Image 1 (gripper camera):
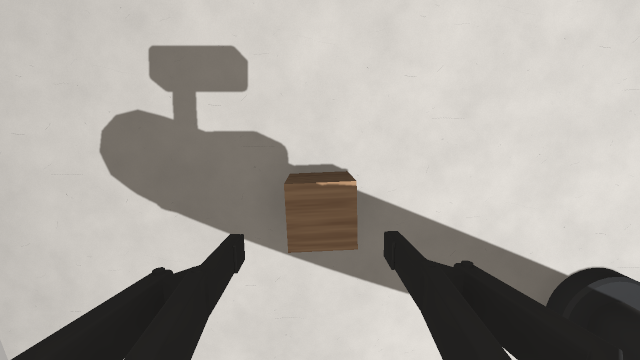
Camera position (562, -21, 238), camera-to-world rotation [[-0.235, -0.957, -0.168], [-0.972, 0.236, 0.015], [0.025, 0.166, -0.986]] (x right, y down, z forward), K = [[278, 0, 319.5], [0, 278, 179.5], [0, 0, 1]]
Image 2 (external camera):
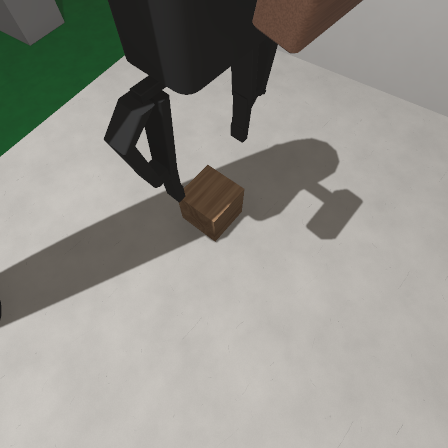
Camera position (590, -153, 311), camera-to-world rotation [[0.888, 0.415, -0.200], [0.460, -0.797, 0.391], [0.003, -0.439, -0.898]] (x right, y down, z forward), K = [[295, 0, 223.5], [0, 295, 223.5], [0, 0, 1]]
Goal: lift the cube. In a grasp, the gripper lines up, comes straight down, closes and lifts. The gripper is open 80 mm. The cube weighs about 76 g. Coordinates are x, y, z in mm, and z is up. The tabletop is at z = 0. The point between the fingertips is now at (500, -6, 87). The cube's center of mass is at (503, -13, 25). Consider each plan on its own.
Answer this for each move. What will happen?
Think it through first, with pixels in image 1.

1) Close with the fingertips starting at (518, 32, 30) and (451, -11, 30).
Open fingertips: (259, 205) and (334, 271)
Their height above the table: 30 mm
Way in: clear.
The fingers overlap it by 20 mm from their tips.
They meet a corner or a slope.
That's too steep for friction to hold.
Answer: It slips out as the fingers close.

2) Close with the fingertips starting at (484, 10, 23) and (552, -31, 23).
Open fingertips: (298, 236) and (329, 141)
Their height above the table: 23 mm
Way in: a finger hits the cube at (287, 247).
Answer: A finger hits the cube on the way in.

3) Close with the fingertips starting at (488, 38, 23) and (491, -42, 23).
Open fingertips: (263, 239) and (359, 213)
Their height above the table: 23 mm
Way in: clear.
The fingers overlap it by 27 mm from their tips.
Width at the pads: 54 mm
Once gripped, the pads press on it about 5° from head-on.
Weight: about 76 g
Center of mass: (320, 208), 15 mm horizontally from the middle of where it's gripped
The pads can hold that.
Answer: It's held firmly, and lifts cleanly.
